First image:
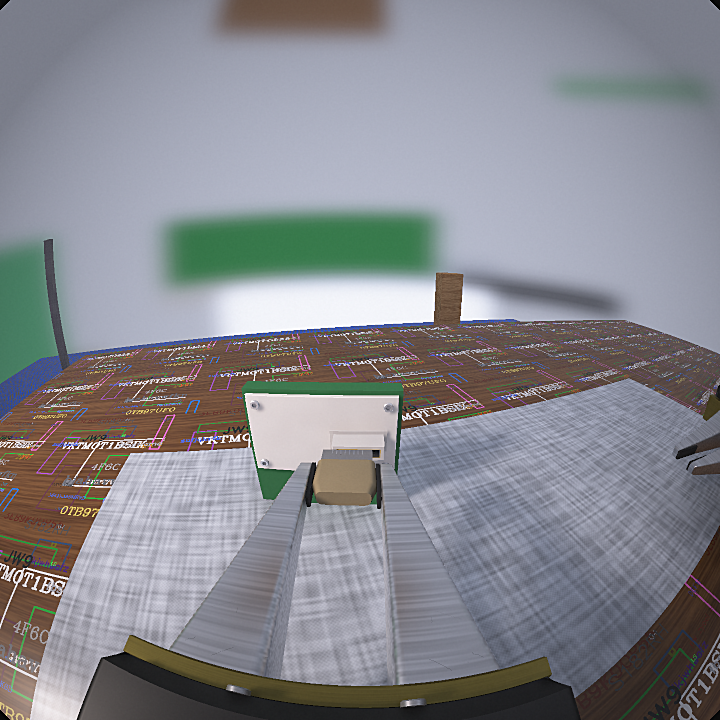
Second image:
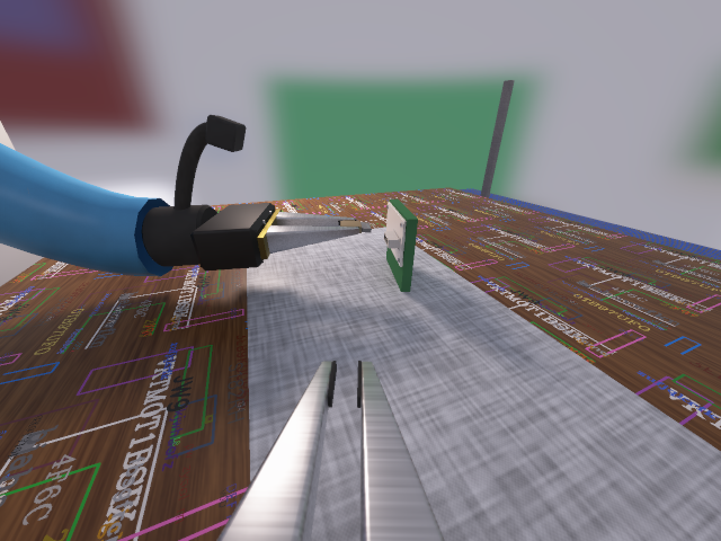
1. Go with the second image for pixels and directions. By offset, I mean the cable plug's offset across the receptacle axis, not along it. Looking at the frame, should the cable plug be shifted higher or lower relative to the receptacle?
Lower

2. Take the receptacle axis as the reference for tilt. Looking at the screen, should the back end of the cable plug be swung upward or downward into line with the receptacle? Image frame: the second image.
downward

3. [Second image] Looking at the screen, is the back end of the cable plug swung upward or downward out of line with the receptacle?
upward

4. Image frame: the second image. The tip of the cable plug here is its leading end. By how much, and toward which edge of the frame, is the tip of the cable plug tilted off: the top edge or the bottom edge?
4° toward the bottom edge
